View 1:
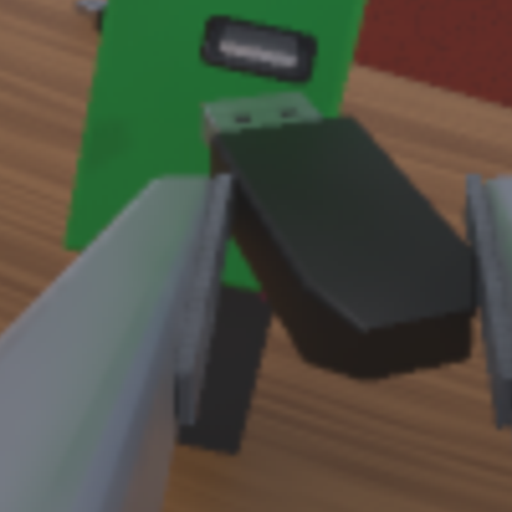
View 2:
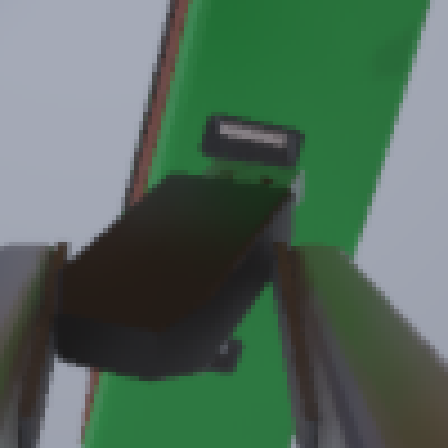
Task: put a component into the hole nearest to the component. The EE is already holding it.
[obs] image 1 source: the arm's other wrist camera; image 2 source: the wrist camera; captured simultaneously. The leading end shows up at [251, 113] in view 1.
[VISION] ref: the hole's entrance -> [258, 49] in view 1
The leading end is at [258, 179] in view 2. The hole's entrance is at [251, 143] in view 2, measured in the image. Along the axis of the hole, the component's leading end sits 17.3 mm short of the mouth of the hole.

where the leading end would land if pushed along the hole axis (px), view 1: [260, 65]
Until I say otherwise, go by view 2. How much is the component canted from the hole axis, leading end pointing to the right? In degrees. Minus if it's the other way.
19
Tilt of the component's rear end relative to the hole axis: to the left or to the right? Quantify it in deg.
19 deg left
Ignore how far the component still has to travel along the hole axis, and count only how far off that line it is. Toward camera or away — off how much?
2 mm toward the camera.
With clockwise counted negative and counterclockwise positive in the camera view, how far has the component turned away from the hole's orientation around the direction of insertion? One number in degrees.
+12°
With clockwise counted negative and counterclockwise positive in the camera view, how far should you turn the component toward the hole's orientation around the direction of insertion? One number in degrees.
-12°
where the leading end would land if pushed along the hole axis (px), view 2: [251, 129]
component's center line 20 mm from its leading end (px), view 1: [306, 191]
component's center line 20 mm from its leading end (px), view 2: [208, 235]
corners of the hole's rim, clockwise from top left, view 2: [213, 118], [298, 135], [289, 167], [205, 151]
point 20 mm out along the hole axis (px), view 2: [259, 203]
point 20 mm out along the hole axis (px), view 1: [248, 104]
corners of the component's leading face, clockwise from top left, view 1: [200, 102], [301, 89], [300, 124], [200, 137]
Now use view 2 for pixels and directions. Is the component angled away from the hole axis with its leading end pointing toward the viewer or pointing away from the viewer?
away
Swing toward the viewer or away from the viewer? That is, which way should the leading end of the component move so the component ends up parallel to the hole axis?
toward
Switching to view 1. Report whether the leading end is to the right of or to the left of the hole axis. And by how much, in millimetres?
1 mm right
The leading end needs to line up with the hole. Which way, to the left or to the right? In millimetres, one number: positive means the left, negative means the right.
1
